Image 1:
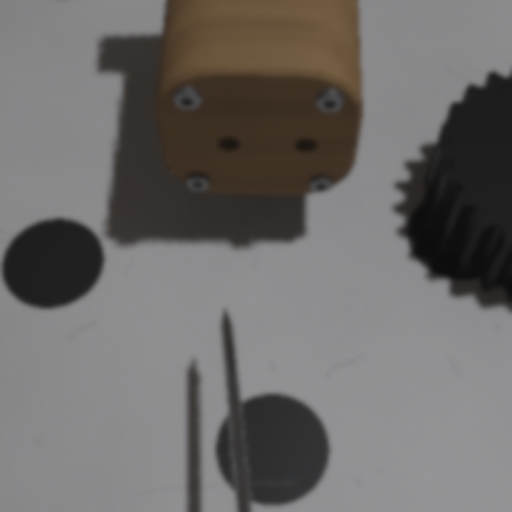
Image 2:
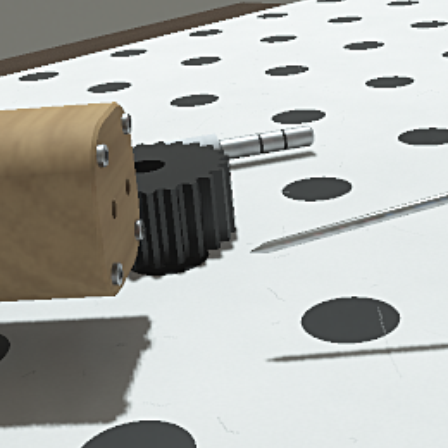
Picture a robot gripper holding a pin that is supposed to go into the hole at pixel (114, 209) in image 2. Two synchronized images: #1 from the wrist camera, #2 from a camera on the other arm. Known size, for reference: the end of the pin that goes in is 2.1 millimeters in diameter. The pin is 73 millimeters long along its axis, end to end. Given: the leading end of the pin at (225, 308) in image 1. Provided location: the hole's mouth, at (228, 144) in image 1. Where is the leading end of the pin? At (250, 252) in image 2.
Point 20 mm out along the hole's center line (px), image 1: (222, 253)
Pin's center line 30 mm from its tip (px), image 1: (242, 488)
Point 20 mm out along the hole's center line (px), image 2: (220, 202)
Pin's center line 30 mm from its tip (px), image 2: (406, 209)
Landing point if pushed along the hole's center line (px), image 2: (120, 259)
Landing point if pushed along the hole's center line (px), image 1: (231, 178)

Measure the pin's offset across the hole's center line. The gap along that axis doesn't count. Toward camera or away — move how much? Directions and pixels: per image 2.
3.7 mm toward the camera.

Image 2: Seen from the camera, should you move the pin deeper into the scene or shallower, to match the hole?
Shallower

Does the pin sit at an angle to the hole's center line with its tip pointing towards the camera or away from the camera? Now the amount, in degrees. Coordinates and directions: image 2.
Towards, 3°

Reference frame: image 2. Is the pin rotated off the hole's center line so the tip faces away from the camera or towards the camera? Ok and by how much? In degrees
Towards, 3°

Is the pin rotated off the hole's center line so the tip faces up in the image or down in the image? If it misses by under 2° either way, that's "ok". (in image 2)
Down

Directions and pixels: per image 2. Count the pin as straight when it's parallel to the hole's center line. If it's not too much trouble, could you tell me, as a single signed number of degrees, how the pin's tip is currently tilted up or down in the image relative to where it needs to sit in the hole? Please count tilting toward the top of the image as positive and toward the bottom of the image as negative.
-12°

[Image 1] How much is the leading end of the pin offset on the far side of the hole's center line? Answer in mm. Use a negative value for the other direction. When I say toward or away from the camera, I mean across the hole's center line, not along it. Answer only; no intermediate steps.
9.9

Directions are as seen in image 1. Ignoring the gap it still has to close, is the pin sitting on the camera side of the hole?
No

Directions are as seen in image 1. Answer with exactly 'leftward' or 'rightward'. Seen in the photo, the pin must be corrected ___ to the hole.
leftward
